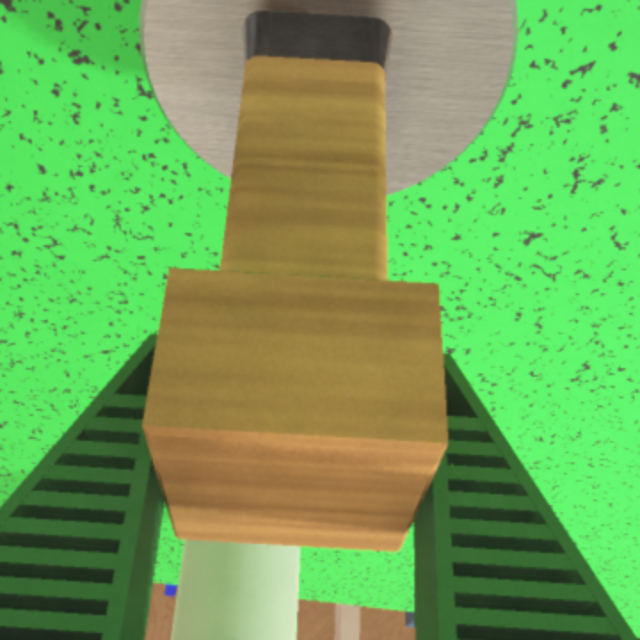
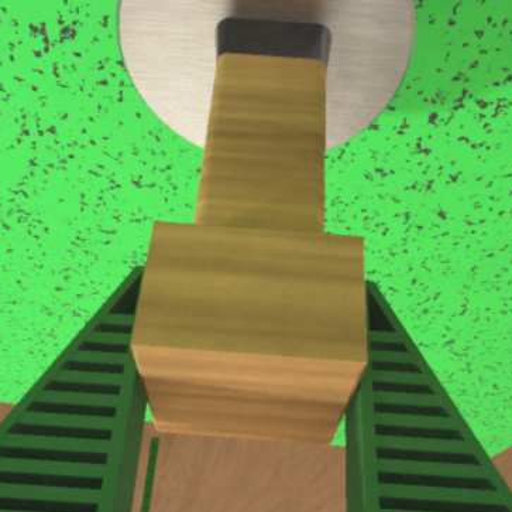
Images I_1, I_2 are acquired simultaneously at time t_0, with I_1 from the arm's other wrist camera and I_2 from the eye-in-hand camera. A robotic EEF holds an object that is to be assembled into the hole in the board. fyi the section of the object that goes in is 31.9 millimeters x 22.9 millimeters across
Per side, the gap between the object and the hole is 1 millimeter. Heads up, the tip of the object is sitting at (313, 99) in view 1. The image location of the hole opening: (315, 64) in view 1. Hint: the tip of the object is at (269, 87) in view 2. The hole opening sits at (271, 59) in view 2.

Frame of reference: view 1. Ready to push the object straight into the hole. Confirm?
Yes. It's lined up and straight, so push it straight in.
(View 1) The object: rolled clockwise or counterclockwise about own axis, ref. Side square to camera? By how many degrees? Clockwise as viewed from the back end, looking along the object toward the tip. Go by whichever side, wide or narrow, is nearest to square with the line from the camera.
0.3° clockwise
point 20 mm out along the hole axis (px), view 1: (311, 119)
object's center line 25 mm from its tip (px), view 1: (308, 174)
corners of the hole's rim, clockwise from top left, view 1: (245, 11), (391, 20), (377, 112), (247, 103)
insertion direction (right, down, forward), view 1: [0.06, -0.87, 0.49]
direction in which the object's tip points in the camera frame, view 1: [0.05, -0.87, 0.49]
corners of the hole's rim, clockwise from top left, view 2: (217, 18), (331, 25), (320, 96), (218, 89)
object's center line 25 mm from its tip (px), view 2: (265, 146)
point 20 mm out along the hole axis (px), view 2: (268, 103)
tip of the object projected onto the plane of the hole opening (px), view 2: (271, 59)
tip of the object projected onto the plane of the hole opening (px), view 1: (315, 64)
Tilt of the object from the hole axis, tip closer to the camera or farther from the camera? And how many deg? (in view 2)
0.1° closer
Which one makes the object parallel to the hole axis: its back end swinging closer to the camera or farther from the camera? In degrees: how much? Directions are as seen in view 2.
0.1° closer
